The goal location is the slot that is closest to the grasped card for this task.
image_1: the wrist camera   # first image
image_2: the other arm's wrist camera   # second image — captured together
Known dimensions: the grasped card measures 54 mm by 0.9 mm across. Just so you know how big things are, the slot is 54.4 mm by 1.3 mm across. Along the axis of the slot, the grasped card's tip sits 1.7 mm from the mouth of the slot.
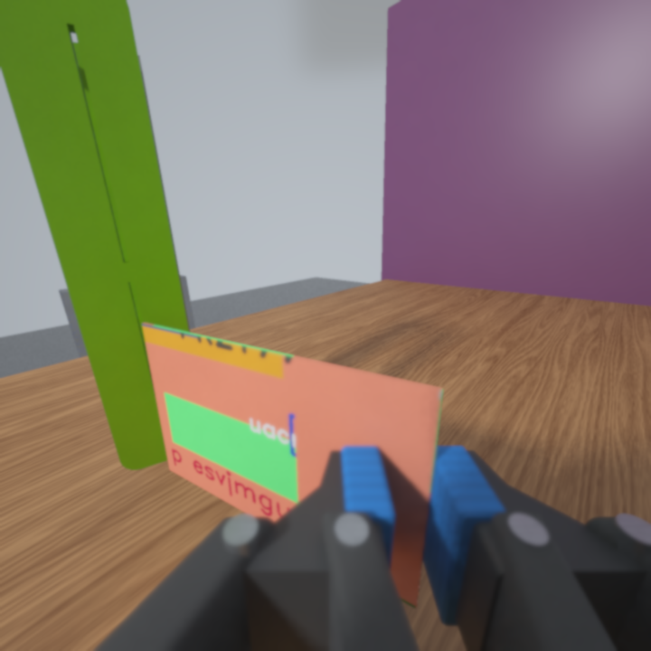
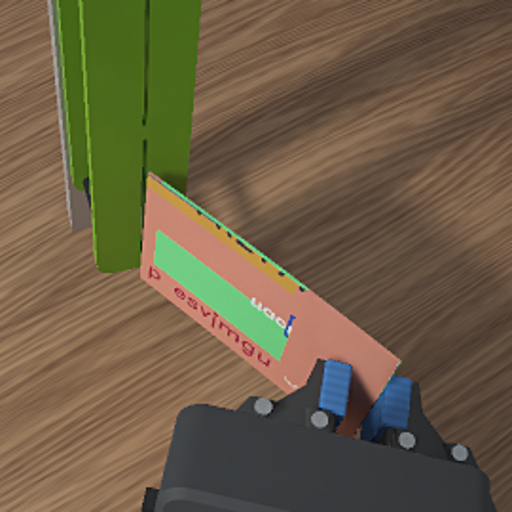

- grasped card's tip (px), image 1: [157, 401]
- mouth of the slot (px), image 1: [150, 366]
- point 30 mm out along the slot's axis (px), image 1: [146, 413]
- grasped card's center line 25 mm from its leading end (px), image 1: [210, 423]
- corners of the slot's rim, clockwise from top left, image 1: [128, 285], [134, 284], [168, 433], [164, 435]
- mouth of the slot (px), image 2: [143, 199]
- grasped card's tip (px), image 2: [144, 228]
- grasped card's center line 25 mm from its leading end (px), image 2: [207, 276]
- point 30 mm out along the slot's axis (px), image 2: [171, 284]
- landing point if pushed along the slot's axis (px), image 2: [142, 223]
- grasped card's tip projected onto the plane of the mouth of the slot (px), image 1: [157, 399]

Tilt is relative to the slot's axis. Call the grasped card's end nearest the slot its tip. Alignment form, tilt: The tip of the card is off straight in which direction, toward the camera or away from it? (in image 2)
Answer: The tip is off straight by 8° toward the camera.

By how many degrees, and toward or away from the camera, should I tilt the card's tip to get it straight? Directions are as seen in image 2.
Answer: 8 degrees, away from the camera.

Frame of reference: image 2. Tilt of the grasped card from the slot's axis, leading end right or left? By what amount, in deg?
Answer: 33° left

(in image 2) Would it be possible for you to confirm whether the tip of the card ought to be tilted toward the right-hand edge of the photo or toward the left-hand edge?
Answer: It ought to be tilted toward the right-hand edge.

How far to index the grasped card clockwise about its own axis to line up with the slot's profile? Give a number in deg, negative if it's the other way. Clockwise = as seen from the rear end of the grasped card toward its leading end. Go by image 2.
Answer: -2

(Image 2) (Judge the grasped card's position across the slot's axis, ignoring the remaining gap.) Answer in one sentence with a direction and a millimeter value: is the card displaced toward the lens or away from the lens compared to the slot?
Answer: It is displaced 11.9 mm away from the lens.

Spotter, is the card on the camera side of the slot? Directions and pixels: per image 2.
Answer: No
